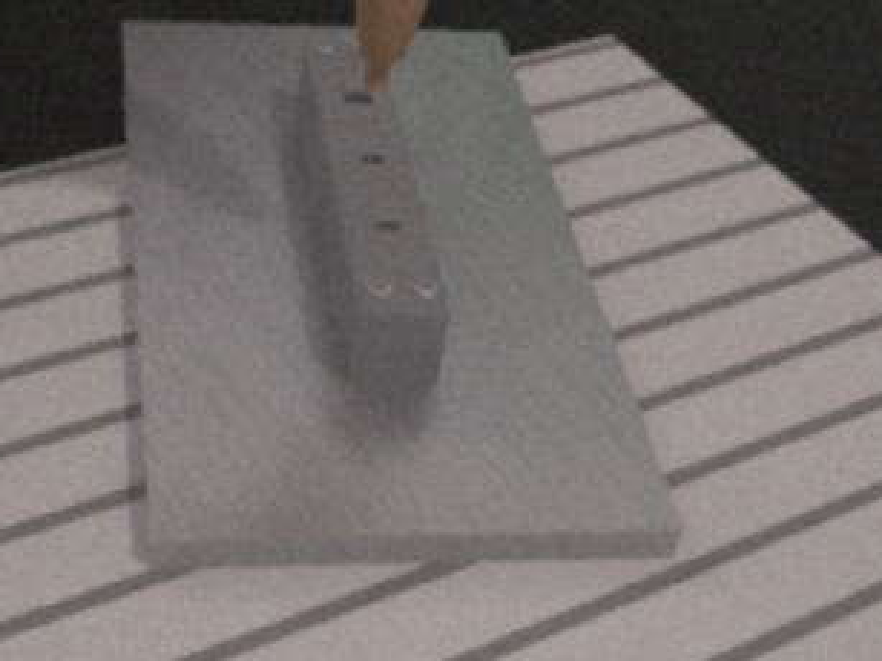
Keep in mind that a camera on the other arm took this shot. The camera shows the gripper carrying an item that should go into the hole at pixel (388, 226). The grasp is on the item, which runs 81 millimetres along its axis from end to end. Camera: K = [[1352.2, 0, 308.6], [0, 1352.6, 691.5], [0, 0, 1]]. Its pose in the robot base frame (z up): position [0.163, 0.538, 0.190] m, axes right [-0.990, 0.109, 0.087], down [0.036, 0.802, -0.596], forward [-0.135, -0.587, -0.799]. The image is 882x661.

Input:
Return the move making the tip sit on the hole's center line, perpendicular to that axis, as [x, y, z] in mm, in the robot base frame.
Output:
[-5.1, 7.4, 0.0]
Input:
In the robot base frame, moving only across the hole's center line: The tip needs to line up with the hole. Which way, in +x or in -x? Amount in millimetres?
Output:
5.1 mm -x
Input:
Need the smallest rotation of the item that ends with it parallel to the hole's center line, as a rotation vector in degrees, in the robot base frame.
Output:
[1, 2, 0]
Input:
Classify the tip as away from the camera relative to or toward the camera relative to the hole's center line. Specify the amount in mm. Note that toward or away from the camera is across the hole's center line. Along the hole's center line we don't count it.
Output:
6.1 mm away
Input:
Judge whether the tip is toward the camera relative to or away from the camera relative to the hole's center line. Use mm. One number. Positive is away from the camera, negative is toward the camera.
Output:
6.1
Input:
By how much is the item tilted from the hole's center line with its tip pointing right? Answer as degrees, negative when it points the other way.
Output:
-2
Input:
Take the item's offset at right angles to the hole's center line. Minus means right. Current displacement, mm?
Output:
6.7 mm
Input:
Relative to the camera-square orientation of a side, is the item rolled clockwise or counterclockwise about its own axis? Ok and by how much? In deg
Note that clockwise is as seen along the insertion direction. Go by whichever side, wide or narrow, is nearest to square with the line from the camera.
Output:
Unclear from this view: probably between 8° counterclockwise and 56° counterclockwise. A closer look or another angle would help.
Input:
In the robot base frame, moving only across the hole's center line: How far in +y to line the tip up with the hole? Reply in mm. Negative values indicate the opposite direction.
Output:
7.4
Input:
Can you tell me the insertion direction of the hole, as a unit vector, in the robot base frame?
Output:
[0.00, 0.00, -1.00]
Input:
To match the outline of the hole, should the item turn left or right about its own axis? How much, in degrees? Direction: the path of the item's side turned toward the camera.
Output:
Unclear from this view: probably between 41° left and 7° right. A closer look or another angle would help.
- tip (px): [375, 86]
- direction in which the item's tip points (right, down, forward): [-0.13, 0.59, 0.80]
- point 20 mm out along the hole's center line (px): [402, 136]
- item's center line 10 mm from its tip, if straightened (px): [381, 35]
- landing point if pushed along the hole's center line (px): [359, 204]
